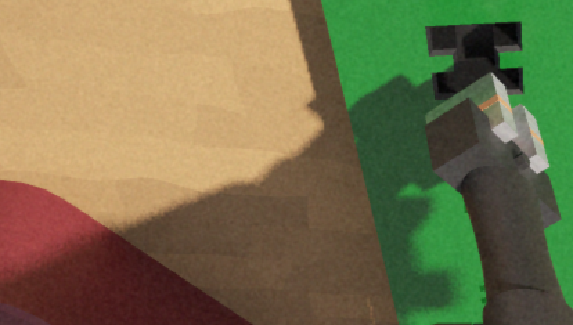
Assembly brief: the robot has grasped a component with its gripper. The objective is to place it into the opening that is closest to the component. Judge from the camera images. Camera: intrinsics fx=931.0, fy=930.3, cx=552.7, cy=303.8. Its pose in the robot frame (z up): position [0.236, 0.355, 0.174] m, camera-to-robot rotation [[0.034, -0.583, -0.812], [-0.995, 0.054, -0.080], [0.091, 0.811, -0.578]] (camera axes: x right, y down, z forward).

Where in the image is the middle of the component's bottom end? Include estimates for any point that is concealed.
[480, 114]

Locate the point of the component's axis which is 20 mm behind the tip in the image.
[502, 202]

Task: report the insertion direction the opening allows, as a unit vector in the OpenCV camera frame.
[-0.09, -0.81, 0.58]

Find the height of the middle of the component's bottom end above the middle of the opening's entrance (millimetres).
7.8

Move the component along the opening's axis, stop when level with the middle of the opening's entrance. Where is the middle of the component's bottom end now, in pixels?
[478, 82]

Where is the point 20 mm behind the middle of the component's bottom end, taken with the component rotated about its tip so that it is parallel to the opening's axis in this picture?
[486, 204]

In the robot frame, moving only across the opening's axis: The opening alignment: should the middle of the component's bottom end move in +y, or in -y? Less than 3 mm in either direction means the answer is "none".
none

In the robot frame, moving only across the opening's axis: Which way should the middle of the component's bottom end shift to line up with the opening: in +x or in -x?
+x

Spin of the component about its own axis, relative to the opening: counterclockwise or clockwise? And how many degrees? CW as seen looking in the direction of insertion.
32 degrees counterclockwise

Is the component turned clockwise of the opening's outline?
No.

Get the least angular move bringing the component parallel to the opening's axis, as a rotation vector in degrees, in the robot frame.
[-7, 0, 0]

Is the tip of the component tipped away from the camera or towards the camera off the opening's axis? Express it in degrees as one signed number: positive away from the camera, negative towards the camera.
0

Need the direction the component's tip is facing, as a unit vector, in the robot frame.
[0.00, 0.12, -0.99]

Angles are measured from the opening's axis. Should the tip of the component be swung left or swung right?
It should be swung right.

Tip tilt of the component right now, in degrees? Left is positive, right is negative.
+7°

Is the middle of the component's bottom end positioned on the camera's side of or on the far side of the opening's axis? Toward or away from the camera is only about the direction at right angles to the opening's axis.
Far side

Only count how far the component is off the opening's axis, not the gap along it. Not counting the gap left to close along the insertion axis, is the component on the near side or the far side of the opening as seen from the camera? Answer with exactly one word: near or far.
far

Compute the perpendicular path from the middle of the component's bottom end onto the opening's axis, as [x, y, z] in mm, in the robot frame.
[4.5, 0.2, 0.0]

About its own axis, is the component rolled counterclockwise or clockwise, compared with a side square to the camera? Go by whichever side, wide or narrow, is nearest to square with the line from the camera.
Counterclockwise
